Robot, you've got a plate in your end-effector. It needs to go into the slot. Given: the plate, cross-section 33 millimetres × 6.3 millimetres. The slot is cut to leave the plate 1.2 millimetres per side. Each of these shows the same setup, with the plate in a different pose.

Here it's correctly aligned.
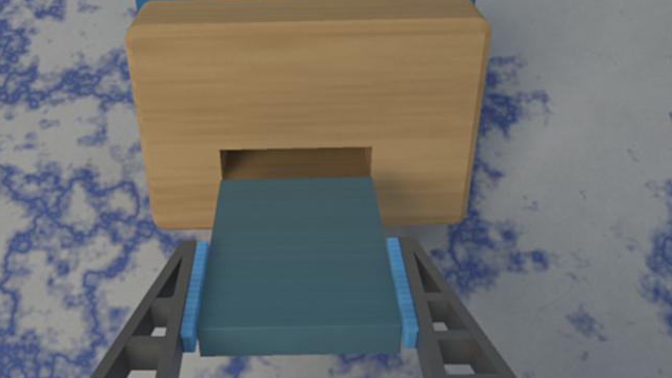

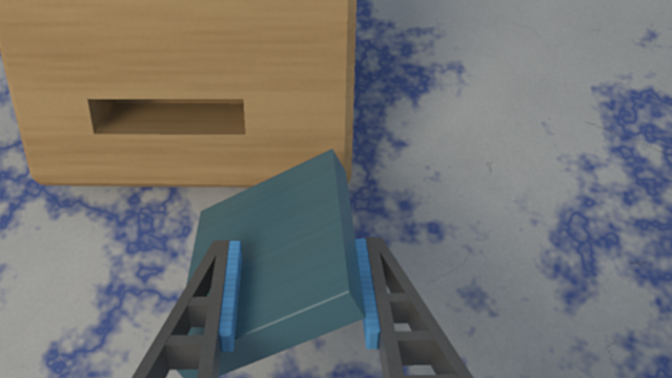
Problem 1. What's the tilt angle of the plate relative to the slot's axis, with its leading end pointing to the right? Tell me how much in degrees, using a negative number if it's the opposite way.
-4
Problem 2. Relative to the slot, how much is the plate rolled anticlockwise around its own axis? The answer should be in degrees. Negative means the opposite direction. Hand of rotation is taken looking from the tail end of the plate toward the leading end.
+27
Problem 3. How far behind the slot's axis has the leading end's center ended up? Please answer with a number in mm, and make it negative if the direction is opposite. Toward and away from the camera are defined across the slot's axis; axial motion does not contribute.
+3
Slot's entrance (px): x=167, y=116

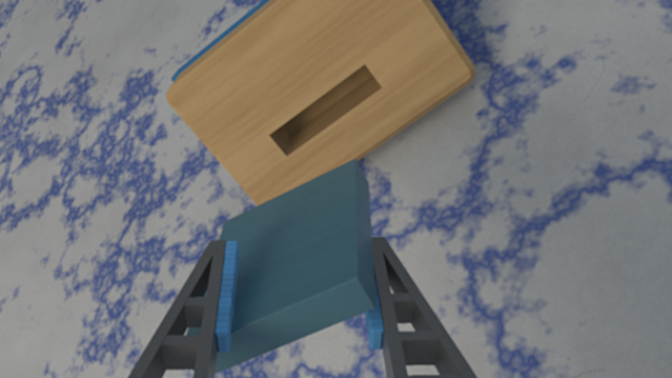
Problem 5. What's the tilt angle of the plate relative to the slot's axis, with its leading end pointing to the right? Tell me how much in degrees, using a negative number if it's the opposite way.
+2
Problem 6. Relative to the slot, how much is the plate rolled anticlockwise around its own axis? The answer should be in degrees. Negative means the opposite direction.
-8
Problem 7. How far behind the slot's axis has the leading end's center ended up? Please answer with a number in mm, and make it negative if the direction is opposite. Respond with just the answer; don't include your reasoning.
+3
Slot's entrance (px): x=324, y=111

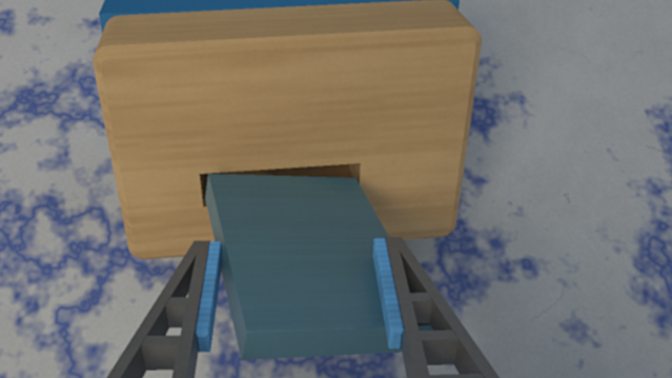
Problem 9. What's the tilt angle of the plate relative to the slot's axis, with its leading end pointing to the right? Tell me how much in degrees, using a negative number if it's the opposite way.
-7
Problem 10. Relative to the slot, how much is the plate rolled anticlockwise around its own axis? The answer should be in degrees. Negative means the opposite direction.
-11
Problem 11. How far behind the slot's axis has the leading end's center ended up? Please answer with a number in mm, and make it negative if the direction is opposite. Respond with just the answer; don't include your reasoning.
-1
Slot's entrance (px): x=281, y=185

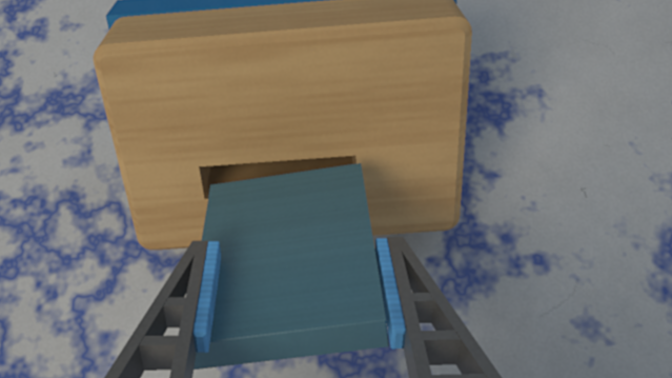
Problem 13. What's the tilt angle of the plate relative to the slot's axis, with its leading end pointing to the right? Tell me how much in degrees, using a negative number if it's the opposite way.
0
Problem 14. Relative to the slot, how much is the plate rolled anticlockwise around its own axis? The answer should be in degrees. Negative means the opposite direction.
+5
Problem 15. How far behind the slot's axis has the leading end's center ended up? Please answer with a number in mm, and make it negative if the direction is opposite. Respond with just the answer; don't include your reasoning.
-1
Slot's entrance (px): x=278, y=177

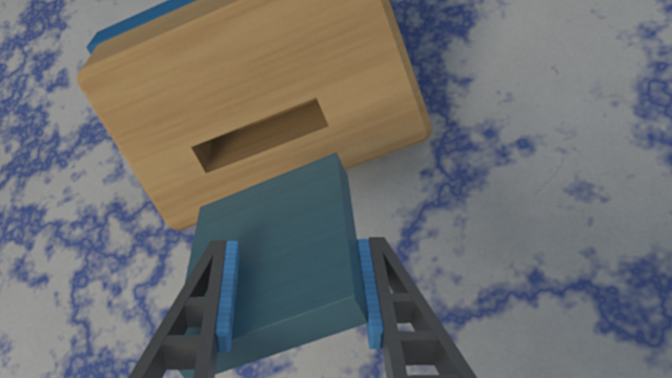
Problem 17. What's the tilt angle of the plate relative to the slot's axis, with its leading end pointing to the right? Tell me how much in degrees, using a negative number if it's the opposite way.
0
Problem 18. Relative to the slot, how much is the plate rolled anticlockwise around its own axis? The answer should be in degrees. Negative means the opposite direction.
+2
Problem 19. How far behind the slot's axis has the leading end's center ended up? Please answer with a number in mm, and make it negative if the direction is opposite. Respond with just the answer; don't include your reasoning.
-2
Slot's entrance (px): x=259, y=136

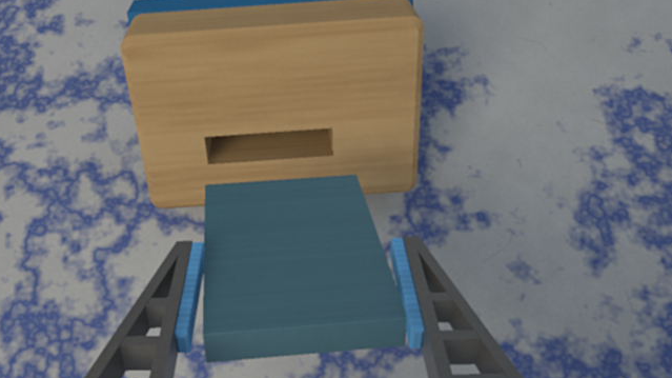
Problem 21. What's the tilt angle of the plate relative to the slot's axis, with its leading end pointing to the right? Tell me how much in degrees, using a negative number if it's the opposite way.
-3
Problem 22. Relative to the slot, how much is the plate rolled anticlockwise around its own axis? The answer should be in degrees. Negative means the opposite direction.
-2
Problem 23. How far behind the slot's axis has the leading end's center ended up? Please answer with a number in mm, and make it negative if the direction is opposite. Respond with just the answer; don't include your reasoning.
-10
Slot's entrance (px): x=269, y=146
